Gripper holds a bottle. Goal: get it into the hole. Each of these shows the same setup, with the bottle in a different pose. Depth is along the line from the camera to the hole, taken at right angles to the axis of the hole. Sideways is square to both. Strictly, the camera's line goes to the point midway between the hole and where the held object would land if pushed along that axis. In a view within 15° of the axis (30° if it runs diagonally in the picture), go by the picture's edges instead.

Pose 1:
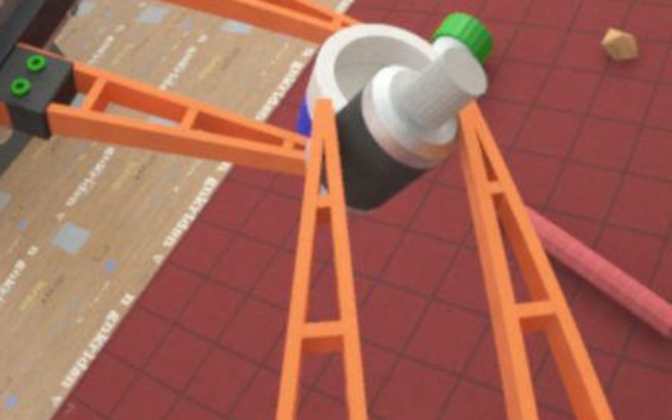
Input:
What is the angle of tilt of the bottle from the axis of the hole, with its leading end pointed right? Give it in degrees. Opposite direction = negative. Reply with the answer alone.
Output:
-17.8
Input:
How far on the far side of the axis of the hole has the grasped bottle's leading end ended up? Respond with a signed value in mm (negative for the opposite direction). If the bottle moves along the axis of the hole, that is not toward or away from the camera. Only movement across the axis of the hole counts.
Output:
-34
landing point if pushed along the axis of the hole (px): (337, 184)

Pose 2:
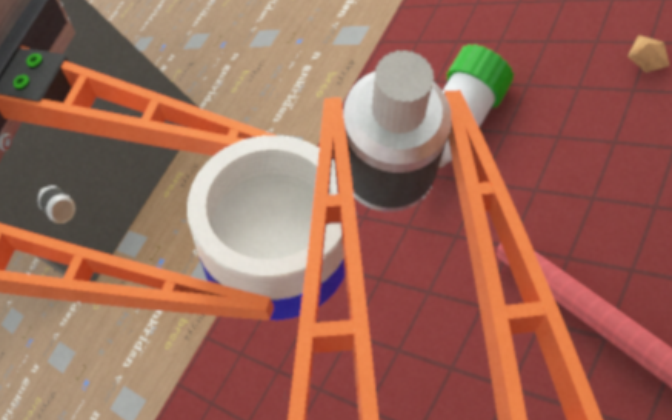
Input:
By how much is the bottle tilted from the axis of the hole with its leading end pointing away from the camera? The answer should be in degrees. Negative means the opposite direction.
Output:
9.3
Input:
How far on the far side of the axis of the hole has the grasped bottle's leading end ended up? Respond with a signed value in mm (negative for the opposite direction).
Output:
4
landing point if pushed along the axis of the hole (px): (386, 184)

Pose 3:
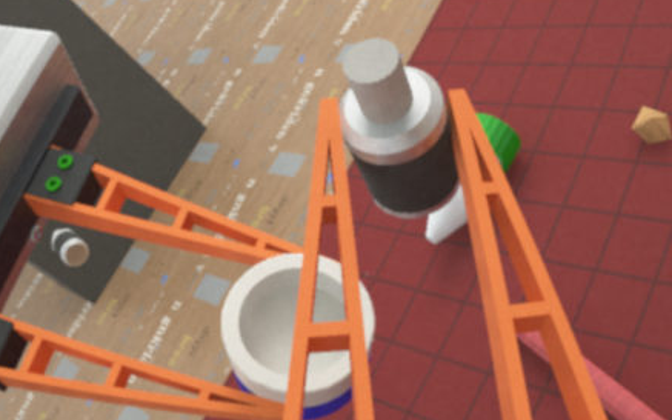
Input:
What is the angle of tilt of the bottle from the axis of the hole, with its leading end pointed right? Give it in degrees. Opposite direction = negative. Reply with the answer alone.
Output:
16.4
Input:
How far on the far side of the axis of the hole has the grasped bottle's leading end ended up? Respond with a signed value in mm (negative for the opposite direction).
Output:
20
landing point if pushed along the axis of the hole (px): (404, 252)

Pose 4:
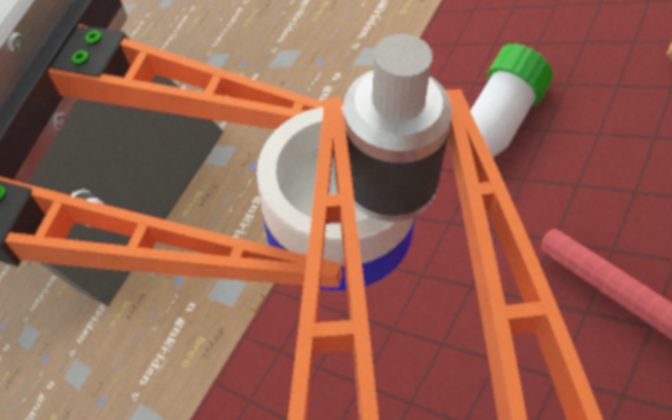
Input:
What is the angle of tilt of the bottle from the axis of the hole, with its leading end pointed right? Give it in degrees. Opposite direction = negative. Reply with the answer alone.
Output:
-0.6
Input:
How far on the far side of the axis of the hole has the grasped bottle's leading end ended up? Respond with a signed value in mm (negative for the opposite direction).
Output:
-6
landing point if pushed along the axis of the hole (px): (389, 193)

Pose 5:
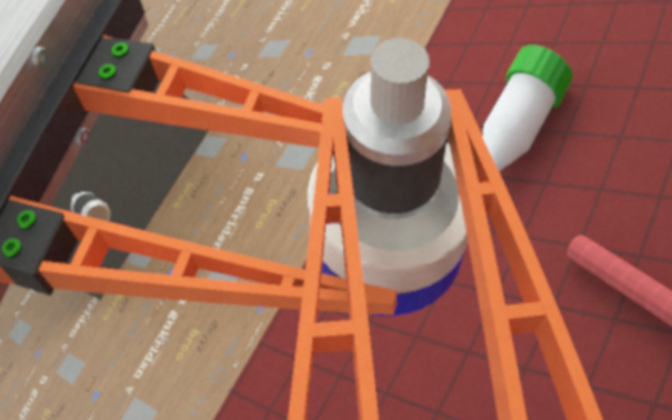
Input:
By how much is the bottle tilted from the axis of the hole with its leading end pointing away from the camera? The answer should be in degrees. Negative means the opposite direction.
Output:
2.3
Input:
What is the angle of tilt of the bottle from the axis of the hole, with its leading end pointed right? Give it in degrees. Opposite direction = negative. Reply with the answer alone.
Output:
1.4
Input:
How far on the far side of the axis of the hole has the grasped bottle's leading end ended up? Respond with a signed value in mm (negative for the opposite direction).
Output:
2
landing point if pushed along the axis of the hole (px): (392, 183)

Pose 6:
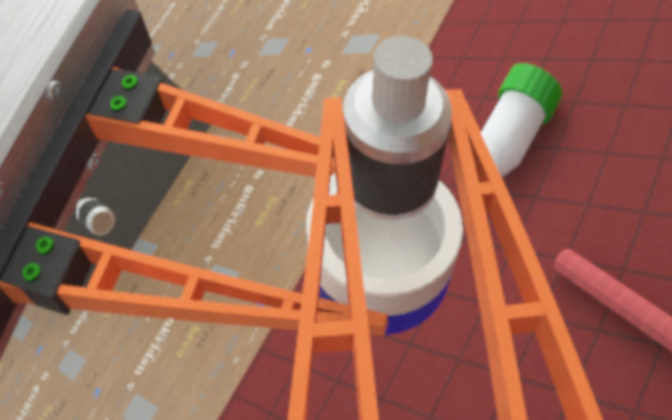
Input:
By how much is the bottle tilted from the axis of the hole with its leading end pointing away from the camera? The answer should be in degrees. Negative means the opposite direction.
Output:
0.0
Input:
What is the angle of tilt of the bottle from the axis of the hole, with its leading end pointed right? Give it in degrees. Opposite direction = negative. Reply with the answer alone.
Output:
0.0
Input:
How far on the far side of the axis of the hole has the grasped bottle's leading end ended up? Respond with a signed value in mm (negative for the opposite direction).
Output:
0
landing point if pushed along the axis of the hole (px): (385, 223)

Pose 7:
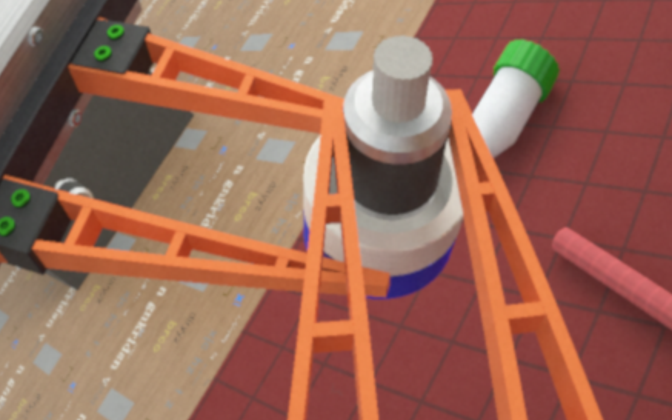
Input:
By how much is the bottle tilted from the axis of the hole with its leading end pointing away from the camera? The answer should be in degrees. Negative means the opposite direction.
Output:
0.4
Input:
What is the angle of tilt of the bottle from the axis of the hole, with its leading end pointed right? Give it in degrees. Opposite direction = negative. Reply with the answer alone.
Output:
1.8
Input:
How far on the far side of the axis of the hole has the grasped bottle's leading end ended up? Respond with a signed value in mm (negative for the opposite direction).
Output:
-2
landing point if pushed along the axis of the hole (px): (389, 185)

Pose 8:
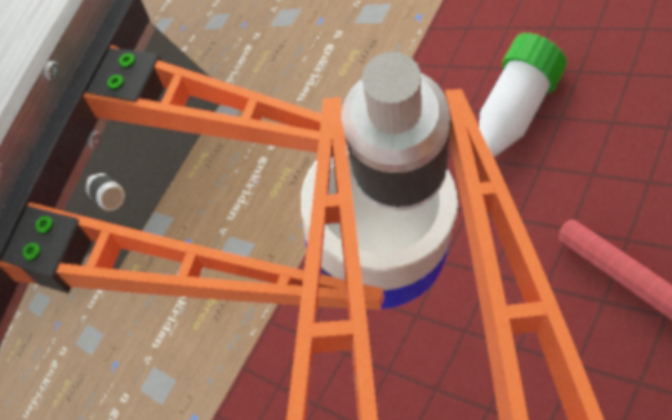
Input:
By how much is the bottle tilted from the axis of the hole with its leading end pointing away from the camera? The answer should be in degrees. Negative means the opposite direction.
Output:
8.7
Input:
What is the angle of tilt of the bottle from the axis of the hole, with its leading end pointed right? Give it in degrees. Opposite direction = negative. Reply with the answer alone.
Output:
4.4
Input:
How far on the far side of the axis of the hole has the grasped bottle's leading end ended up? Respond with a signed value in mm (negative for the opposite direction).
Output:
0
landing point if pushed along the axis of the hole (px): (397, 200)
